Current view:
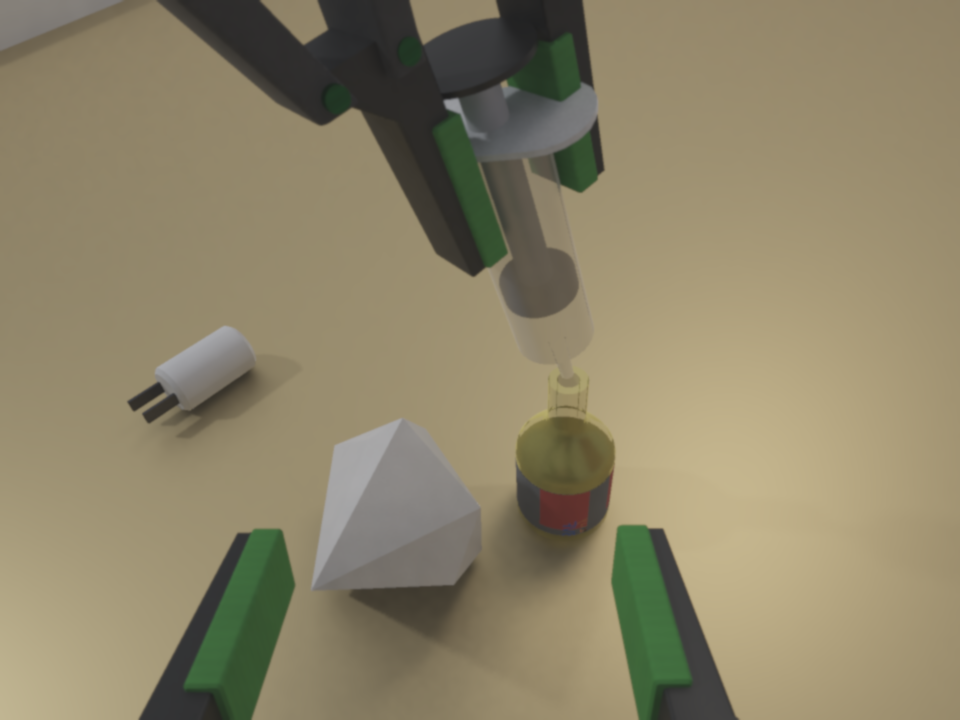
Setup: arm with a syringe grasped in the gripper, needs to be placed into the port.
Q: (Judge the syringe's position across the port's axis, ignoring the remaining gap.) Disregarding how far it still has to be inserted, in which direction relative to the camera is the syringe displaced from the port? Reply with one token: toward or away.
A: toward
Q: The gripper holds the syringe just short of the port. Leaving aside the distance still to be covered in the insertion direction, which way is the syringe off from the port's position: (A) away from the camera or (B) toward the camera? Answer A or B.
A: B
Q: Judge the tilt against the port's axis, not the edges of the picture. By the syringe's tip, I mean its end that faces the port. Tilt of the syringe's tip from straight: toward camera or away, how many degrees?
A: Away, 9.0°
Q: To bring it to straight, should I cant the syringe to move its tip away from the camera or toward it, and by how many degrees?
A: Tip toward the camera, 9.0°
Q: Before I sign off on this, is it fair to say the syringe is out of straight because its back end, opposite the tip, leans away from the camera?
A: No
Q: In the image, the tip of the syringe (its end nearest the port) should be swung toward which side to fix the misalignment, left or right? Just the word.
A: left
